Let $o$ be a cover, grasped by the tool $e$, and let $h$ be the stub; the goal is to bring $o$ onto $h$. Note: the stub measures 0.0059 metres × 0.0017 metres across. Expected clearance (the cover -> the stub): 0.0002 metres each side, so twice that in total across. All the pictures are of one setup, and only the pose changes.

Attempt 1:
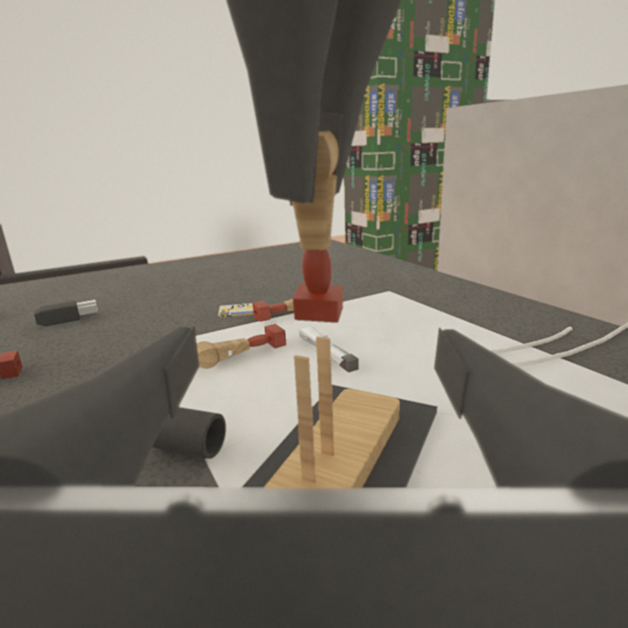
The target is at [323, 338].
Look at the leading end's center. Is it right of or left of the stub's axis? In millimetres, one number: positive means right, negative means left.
-1

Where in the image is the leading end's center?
[319, 314]

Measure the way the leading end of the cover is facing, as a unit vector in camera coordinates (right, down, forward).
[0.04, 0.87, 0.49]

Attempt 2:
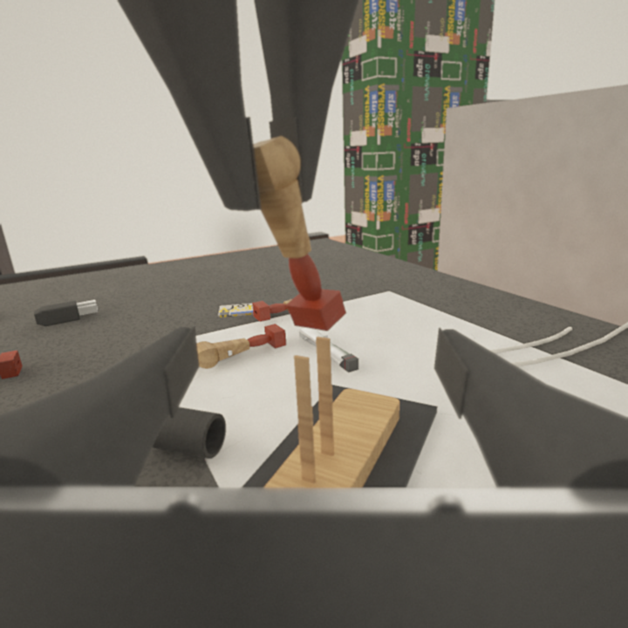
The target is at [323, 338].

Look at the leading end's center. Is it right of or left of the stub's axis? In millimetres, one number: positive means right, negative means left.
-1

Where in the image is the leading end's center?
[320, 319]

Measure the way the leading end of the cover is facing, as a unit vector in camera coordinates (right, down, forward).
[0.29, 0.84, 0.46]

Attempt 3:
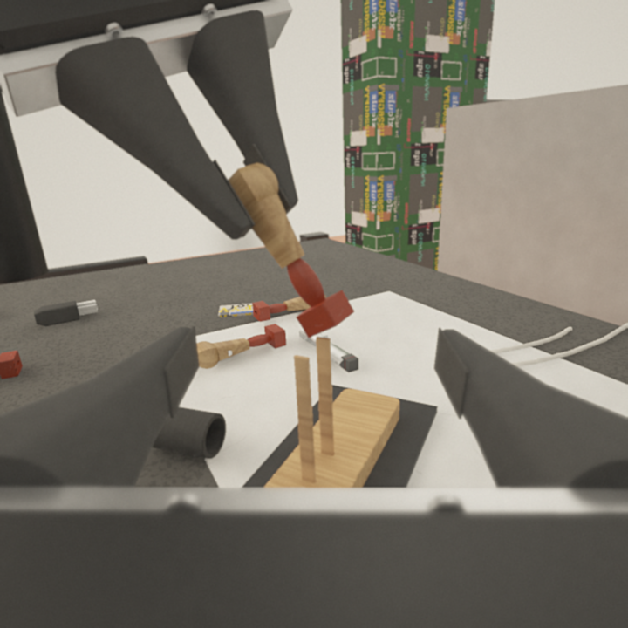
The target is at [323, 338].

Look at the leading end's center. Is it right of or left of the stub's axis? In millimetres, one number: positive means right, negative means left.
3

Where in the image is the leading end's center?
[331, 325]

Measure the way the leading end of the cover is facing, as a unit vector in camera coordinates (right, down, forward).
[0.51, 0.85, 0.09]

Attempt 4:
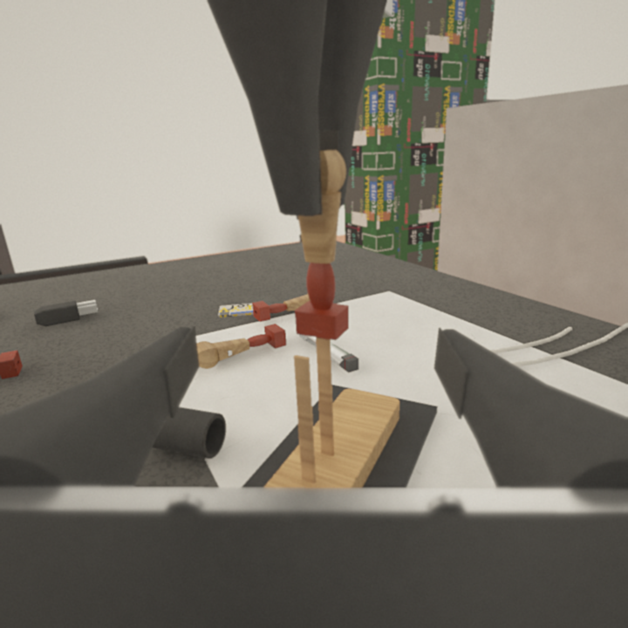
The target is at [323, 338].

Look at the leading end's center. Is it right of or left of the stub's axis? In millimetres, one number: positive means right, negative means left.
0

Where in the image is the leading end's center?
[322, 331]

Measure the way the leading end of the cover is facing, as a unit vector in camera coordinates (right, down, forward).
[0.04, 0.94, 0.35]

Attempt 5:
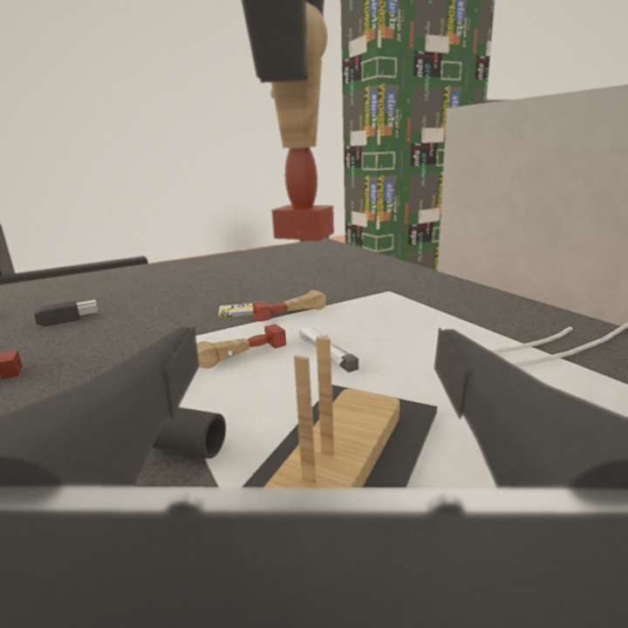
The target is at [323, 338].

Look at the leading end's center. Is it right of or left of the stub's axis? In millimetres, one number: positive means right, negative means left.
-5

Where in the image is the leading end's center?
[304, 236]

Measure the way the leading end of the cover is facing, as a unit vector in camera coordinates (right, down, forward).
[0.04, 0.93, 0.36]

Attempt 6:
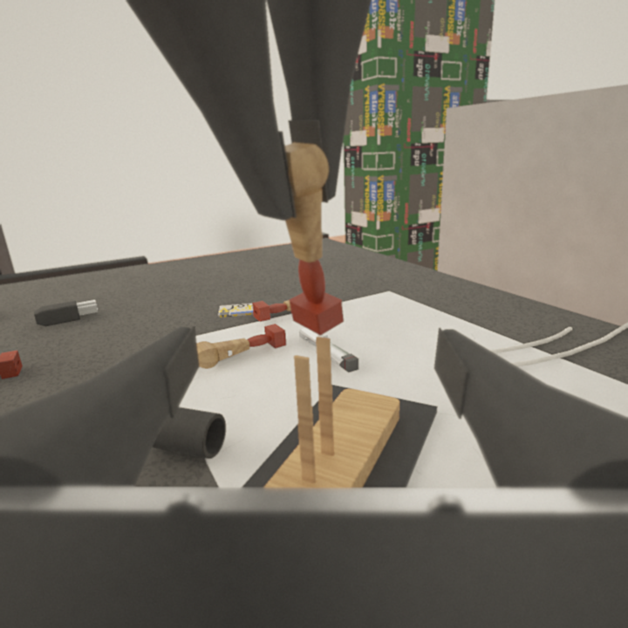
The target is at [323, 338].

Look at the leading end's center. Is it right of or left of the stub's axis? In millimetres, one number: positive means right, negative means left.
-2

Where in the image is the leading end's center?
[318, 321]

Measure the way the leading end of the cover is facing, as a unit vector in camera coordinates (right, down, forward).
[0.12, 0.85, 0.52]

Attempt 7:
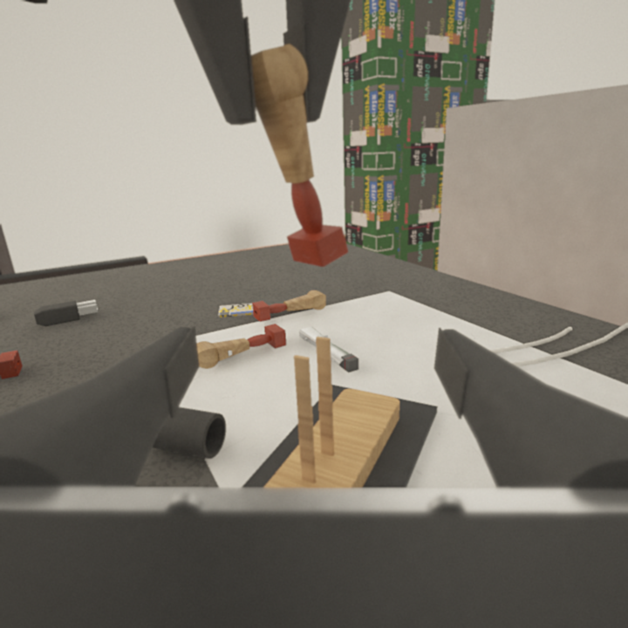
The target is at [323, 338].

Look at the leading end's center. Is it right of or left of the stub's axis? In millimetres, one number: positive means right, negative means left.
0

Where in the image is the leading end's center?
[320, 256]

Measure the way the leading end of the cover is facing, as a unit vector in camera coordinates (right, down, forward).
[0.25, 0.85, 0.46]

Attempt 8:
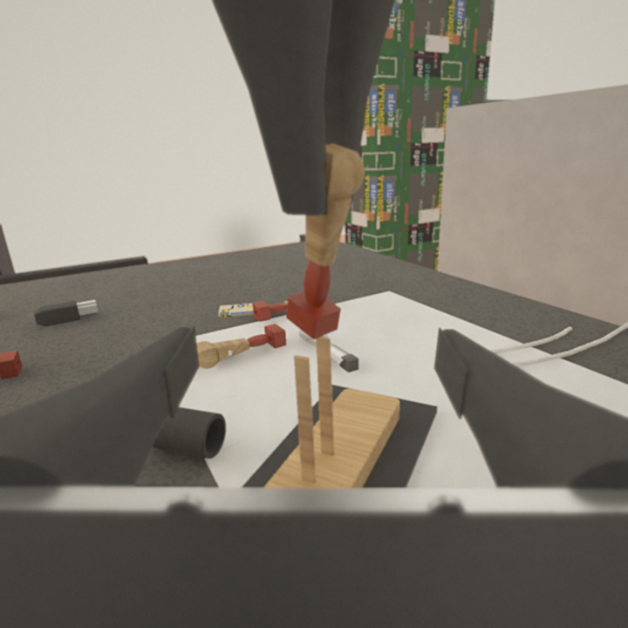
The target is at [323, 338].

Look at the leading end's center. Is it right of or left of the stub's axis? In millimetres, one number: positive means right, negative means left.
-4

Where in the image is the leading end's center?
[311, 324]

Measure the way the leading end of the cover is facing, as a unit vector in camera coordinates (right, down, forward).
[-0.11, 0.84, 0.54]
